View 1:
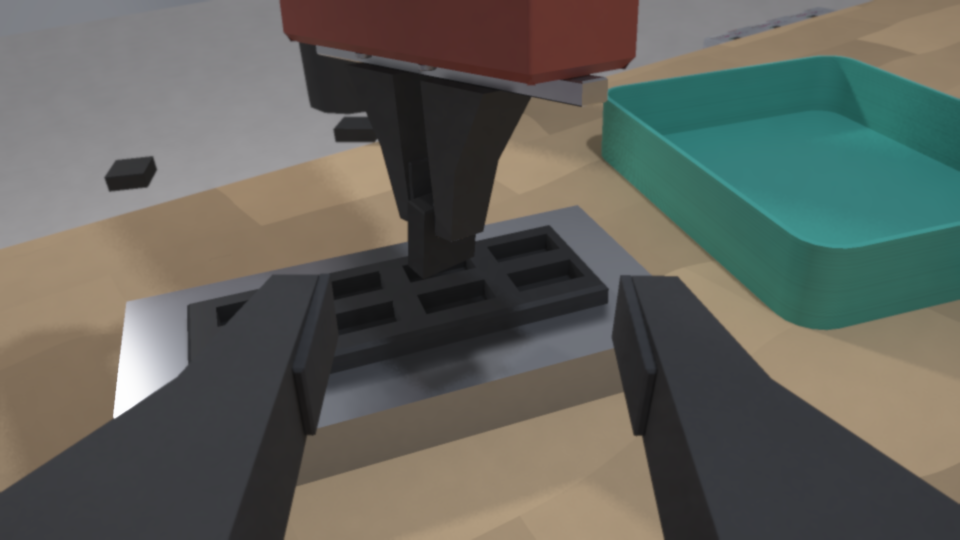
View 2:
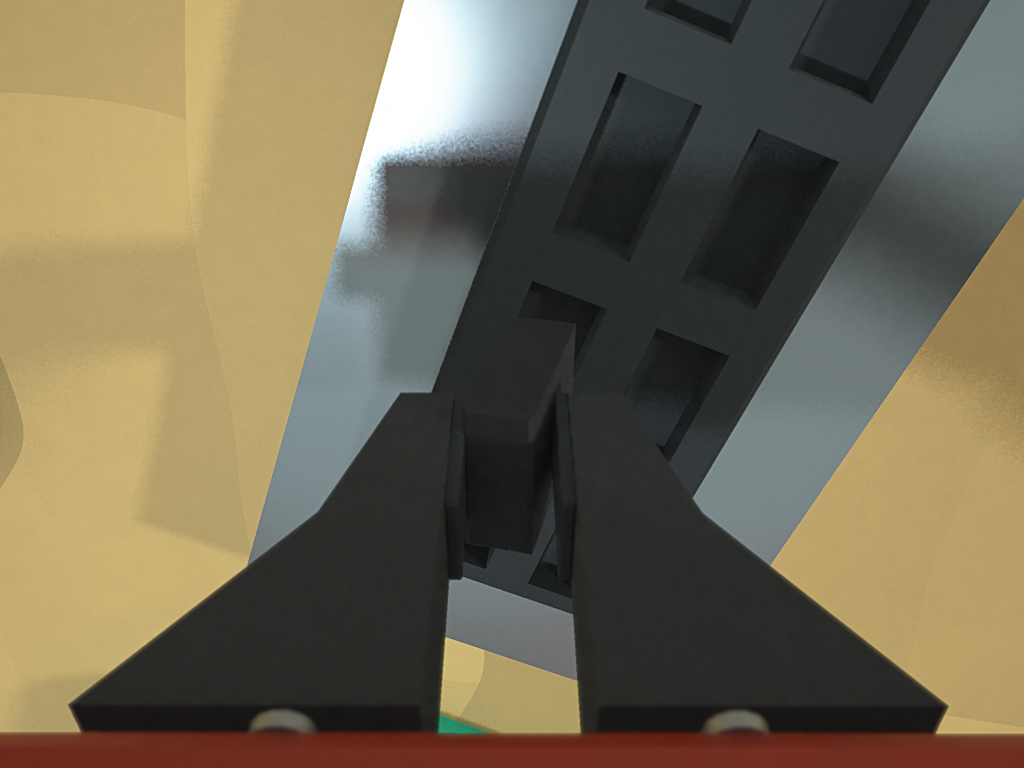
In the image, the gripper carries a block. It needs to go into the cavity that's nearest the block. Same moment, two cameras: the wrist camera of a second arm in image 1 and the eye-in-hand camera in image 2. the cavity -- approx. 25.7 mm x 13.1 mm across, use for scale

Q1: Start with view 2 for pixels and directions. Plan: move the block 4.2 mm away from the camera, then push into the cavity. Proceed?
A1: No. Swing the block's rear end 9° right, pivoting on its leading end. Roll it 20° clockwise, as seen from its rear end. Then make that move, and push it straight in.

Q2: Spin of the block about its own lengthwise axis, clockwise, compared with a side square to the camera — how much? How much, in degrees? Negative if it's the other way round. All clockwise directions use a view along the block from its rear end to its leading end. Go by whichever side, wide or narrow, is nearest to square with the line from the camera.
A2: -20
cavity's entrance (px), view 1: (456,296)
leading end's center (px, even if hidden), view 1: (441,262)
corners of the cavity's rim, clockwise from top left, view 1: (416,295), (484,279), (496,297), (426,314)
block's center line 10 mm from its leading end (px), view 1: (442,238)
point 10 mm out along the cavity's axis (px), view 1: (454,272)
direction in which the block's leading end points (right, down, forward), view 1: [-0.06, 0.78, 0.62]
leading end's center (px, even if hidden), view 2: (544,382)
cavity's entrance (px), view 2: (541,359)
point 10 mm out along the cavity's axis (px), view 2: (537,388)
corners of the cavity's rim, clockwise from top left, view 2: (532,280), (607,309), (549,432), (480,406)
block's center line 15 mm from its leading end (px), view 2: (520,435)
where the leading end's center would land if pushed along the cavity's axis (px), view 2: (549,338)
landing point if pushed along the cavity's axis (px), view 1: (445,299)

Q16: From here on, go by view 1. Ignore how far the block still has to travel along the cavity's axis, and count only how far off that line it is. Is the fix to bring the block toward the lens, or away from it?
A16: Away from the lens, 1.3 mm.

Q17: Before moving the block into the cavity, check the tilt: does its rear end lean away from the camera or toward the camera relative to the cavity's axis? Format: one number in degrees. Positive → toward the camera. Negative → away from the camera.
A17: 7
